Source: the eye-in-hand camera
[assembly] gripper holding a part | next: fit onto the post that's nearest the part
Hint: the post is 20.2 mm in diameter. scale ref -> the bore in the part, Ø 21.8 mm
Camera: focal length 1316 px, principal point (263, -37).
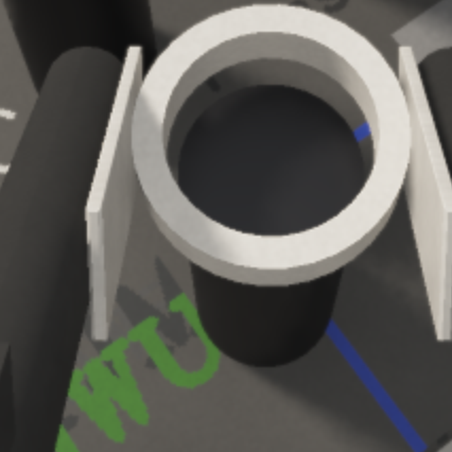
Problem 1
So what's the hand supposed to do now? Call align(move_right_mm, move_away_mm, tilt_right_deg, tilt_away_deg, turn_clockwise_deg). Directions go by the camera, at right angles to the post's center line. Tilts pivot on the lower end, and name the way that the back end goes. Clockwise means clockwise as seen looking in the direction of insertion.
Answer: align(0.1, 0.0, 1, 0, 0)

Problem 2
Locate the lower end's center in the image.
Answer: (270, 153)

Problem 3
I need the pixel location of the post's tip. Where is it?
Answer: (271, 170)

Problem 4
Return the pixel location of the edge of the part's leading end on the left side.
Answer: (137, 147)

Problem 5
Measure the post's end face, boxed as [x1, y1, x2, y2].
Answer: [178, 84, 364, 262]

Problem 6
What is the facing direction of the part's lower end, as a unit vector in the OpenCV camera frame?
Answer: [0.00, 0.47, 0.88]

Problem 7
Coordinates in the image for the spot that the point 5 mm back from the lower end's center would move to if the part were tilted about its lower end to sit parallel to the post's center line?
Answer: (271, 136)

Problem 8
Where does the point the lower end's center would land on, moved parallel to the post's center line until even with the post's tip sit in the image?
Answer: (269, 170)
